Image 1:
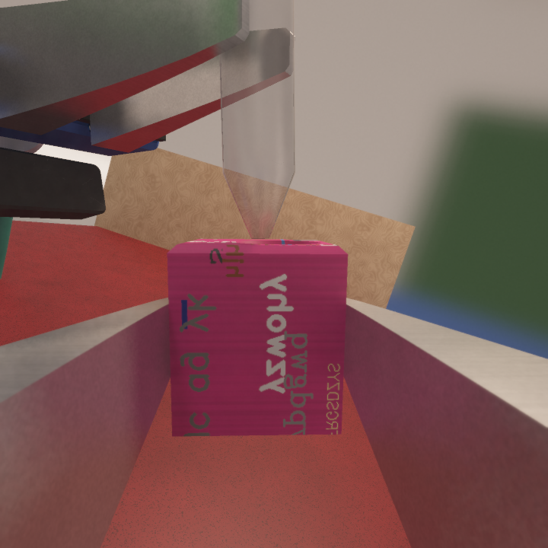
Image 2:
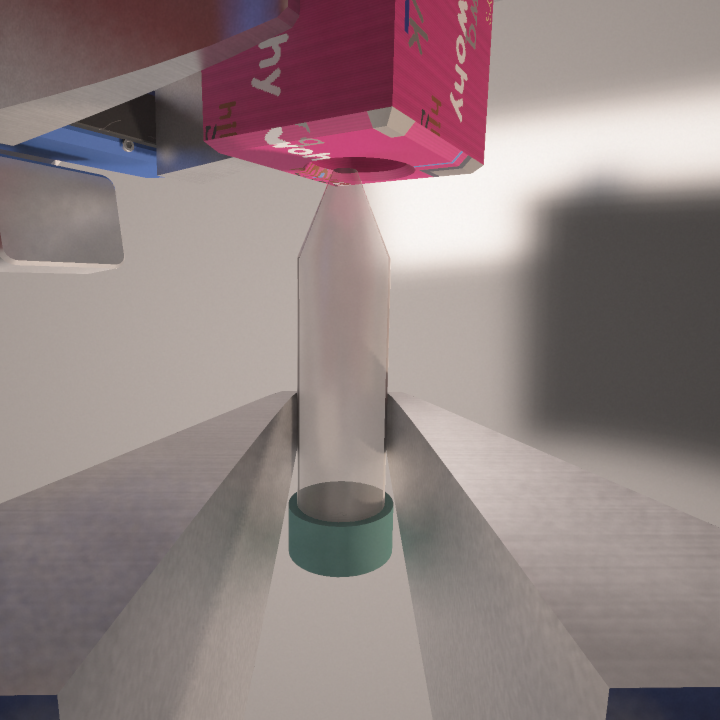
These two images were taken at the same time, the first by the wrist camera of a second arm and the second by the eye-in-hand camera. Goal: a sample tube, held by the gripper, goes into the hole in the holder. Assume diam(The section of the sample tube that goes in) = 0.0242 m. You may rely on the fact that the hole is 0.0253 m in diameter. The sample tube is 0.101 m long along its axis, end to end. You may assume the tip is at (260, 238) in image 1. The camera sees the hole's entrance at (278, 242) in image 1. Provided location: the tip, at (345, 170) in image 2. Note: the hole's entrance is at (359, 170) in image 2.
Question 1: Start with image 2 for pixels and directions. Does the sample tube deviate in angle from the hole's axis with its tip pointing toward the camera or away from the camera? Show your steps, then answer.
If it were straight, the sample tube would be seen about 79° from end-on
It's seen about 77° from end-on
Its tail end leans 79 - 77 = 2° toward the camera, so its tip points away from the camera
So: Away
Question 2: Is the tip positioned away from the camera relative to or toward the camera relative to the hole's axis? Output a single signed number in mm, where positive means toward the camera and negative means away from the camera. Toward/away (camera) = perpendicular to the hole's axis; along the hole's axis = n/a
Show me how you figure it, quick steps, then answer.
Image 2: tip at (345, 170), hole at (359, 170)
Image 1: tip at (260, 238), hole at (278, 242)
Let g be the gap along the axis, d the offset away from image 2's camera, and s the offset to the right in image 2
s ≈ -3.6 mm
In image 2 it looks 0.2 mm out along the axis: 0.98 g + 0.2 d = 0.2
In image 1 it looks -6.2 mm across the axis (right is positive): 0.87 d + 0.49 s = -6.2
Solving: g = 1.2 mm, d = -5.1 mm
So: 5.1
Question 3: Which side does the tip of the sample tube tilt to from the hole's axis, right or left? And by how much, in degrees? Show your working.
Tip at (345, 170)
50 mm back along its center line: (342, 366)
If it were straight, that would be at (342, 366)
The difference has a component of 0.1 px right
At about 3.74 px/mm, that's 0.1 / 3.74 = 0.0 mm
Its tail end leans asin(0.0 / 50) = 0° that way
So: 0 degrees
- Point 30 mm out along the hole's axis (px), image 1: (279, 152)
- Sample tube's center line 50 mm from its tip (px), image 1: (257, 84)
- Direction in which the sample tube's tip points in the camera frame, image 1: [0.01, 0.99, 0.12]
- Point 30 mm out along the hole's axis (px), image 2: (357, 286)
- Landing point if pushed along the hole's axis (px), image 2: (345, 165)
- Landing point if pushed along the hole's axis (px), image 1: (260, 242)
